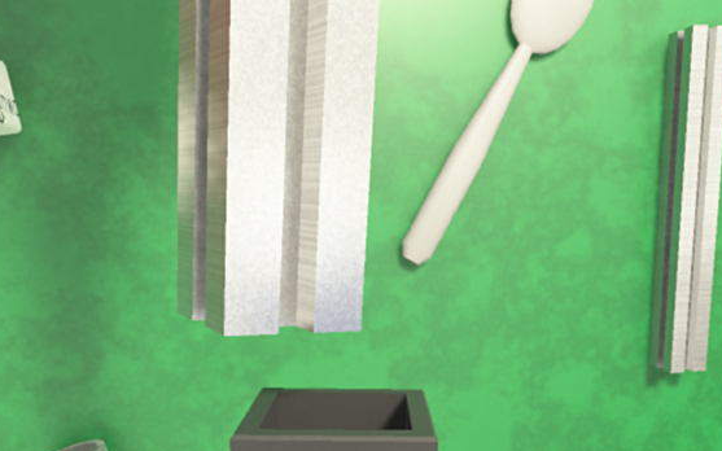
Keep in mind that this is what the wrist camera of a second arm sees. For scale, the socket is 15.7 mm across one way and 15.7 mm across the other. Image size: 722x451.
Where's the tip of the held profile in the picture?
(266, 321)
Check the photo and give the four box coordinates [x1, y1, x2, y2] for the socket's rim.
[258, 391, 412, 430]
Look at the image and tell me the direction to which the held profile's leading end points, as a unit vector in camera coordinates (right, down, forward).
[-0.07, 0.98, 0.20]
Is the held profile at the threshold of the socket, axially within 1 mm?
no
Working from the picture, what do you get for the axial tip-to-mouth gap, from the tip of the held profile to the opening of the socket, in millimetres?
9.9 mm
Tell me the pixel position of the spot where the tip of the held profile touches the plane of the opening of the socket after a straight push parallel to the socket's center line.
(267, 408)
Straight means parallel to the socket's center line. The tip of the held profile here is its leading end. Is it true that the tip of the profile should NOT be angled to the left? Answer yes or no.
yes
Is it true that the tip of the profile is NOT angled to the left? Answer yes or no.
no
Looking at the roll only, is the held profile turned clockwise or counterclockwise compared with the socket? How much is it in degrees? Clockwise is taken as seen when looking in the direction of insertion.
counterclockwise, 31 degrees
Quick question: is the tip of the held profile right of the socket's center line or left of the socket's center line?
left
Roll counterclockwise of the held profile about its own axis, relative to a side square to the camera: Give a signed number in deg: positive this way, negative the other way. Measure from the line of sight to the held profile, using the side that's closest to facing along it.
23
